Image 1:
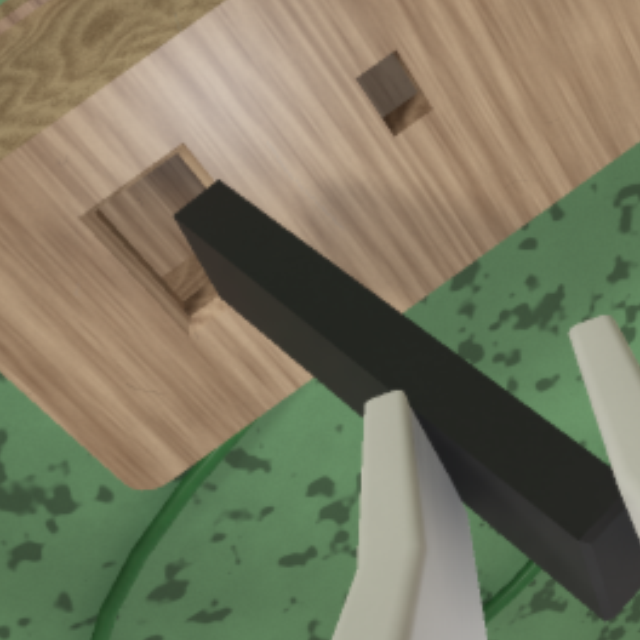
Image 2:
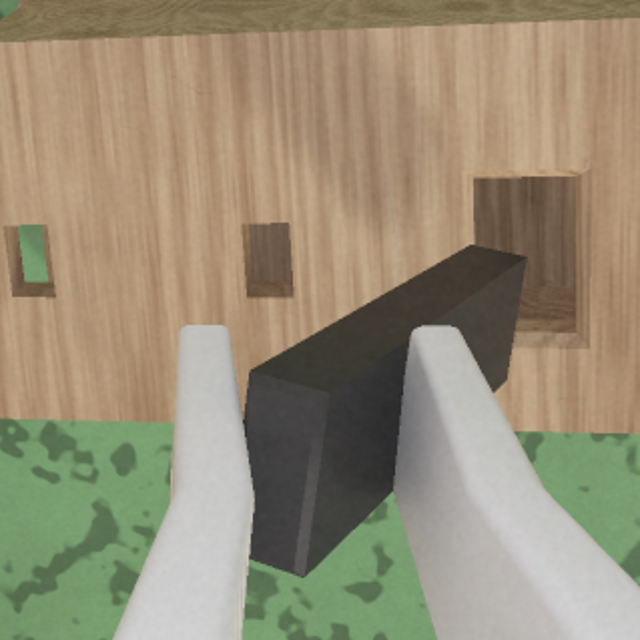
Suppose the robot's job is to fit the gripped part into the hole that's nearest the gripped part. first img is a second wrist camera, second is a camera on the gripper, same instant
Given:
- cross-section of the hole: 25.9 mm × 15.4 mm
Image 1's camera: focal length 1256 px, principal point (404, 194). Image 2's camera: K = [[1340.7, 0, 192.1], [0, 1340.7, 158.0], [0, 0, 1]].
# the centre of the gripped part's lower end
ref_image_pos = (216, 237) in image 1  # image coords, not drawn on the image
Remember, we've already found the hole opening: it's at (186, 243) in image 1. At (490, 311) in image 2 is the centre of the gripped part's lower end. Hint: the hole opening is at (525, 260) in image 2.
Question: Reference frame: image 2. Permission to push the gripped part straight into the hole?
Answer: No. Tilt the gripped part's back end 15 deg to the right and 13 deg further from the camera, pivoting on its tip. Roll it 8 deg anticlockwise, as seen from its back end. Shift the gripped part 6 mm to the right and 4 mm nearer to the camera. Then guide it straight in.
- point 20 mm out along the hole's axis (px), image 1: (217, 313)
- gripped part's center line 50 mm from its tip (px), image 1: (442, 416)
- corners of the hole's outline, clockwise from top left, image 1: (95, 218), (180, 158), (270, 267), (192, 323)
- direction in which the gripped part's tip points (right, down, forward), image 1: [-0.65, -0.42, 0.64]
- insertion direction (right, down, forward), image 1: [-0.36, -0.46, 0.81]
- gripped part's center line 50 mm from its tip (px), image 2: (375, 398)
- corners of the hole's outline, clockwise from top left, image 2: (472, 181), (577, 180), (577, 337), (476, 336)
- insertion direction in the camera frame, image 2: [0.20, -0.31, 0.93]
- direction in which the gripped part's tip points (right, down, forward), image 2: [0.46, -0.10, 0.88]
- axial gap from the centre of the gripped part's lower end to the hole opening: 10 mm
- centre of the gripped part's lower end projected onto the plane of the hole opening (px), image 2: (489, 284)
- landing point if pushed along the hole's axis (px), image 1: (200, 206)
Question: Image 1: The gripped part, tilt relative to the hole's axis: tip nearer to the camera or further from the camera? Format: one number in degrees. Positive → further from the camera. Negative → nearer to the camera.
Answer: -8
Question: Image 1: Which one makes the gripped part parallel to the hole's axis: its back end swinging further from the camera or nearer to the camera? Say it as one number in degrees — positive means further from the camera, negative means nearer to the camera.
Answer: -8
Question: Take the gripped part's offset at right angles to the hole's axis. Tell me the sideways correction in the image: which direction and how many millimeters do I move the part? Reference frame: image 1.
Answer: Left, 4 mm
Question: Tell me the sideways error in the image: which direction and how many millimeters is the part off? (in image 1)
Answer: Right, 4 mm
